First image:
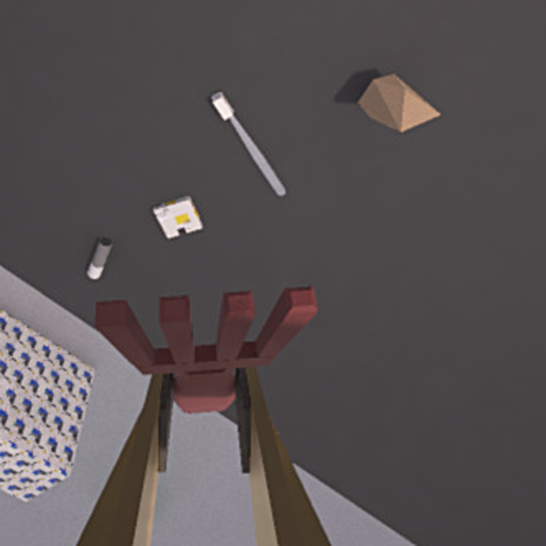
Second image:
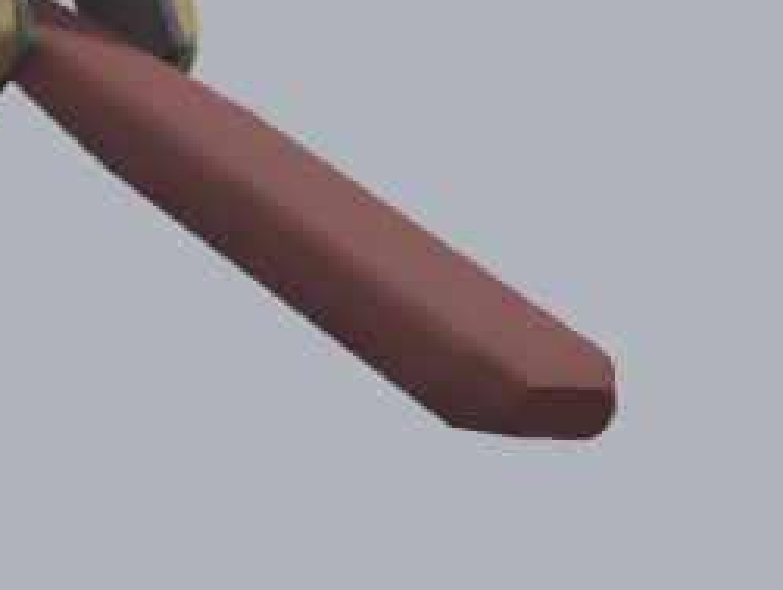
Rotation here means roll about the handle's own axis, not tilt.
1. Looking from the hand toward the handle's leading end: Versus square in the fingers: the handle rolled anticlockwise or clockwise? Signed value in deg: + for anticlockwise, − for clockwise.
+5

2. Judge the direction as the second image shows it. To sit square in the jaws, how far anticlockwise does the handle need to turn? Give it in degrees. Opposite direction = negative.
+5

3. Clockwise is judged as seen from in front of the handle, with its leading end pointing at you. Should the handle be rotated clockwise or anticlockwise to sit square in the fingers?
anticlockwise
